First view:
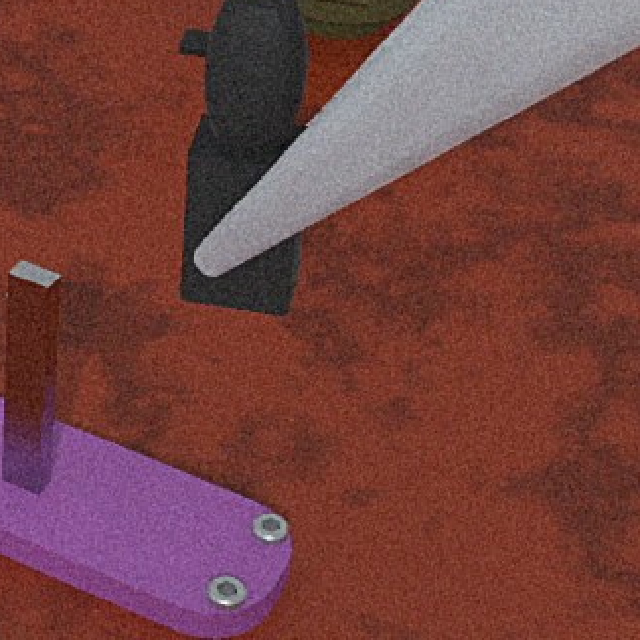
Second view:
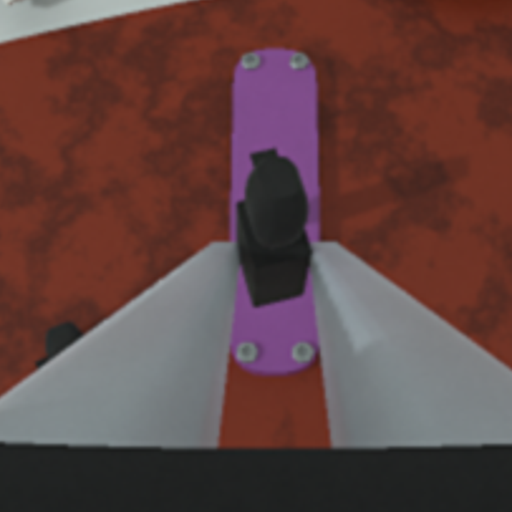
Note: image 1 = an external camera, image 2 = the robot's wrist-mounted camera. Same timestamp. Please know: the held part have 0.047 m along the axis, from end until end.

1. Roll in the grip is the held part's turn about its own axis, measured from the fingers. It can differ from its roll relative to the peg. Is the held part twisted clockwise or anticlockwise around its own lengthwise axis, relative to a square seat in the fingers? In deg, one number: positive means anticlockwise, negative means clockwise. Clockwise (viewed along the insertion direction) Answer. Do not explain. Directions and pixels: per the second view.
15.8
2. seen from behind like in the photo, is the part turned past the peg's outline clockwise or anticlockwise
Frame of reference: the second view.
anticlockwise
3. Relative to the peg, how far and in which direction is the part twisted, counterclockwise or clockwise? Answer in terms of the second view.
It's twisted 15.8° counterclockwise.
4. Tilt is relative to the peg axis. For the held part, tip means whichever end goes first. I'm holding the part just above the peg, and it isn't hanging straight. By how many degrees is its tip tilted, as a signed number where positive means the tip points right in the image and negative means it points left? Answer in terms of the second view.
-2.3°
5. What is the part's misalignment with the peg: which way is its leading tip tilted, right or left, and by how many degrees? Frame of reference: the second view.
Left, 2.3 degrees
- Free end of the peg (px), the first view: [34, 273]
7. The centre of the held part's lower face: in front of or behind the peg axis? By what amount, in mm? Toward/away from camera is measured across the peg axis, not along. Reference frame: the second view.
33.8 mm in front
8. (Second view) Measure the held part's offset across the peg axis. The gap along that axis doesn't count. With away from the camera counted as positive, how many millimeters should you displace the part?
33.8 mm
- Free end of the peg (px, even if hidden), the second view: [267, 163]
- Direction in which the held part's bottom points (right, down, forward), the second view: [-0.04, 0.39, 0.92]
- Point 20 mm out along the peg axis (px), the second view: [267, 126]
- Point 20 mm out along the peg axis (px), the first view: [39, 166]
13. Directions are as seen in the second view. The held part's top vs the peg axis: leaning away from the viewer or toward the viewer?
Away
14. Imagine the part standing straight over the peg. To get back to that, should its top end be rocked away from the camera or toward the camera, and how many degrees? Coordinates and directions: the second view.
Toward the camera, 3.0 degrees.
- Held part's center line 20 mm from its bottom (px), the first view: [248, 168]
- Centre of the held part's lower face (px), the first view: [240, 285]
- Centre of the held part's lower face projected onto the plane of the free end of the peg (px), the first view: [233, 346]
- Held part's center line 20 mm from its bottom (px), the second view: [273, 236]
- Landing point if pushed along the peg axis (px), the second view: [270, 286]
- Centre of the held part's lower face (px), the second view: [269, 271]
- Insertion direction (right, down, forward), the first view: [-0.08, 0.82, 0.56]
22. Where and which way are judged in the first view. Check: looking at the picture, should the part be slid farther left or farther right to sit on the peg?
Farther left
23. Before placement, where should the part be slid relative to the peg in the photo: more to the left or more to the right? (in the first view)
It should be slid more to the left.
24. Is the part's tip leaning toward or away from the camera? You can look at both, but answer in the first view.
It's leaning toward the camera.
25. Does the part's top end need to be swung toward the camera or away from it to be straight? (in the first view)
The top end needs to be swung toward the camera.
